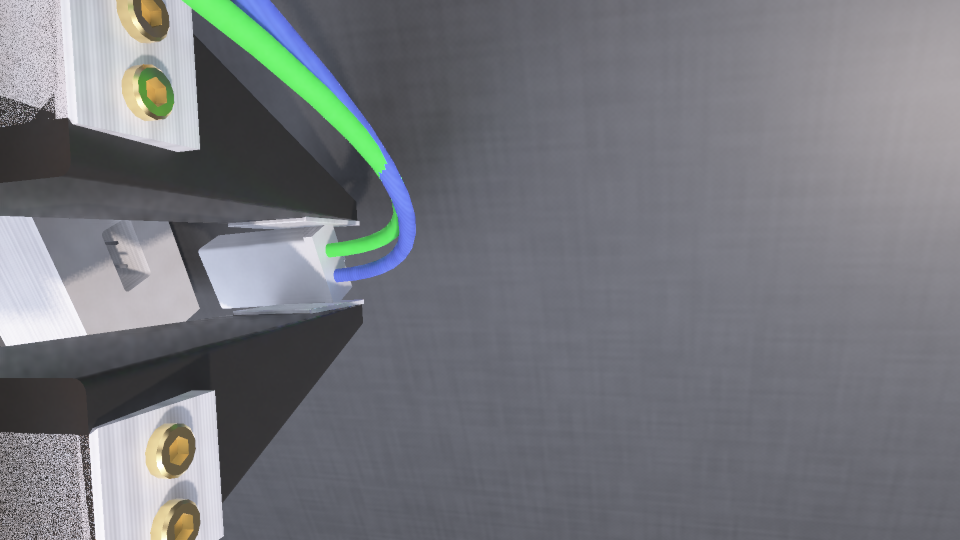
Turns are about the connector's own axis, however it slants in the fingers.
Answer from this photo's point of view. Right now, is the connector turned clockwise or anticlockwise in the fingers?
Anticlockwise

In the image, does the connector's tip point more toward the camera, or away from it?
Away

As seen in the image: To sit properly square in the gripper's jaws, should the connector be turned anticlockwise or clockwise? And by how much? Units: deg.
Clockwise, 25°

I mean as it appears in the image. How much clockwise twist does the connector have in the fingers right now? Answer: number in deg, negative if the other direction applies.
-25

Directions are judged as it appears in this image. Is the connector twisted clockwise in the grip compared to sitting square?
No
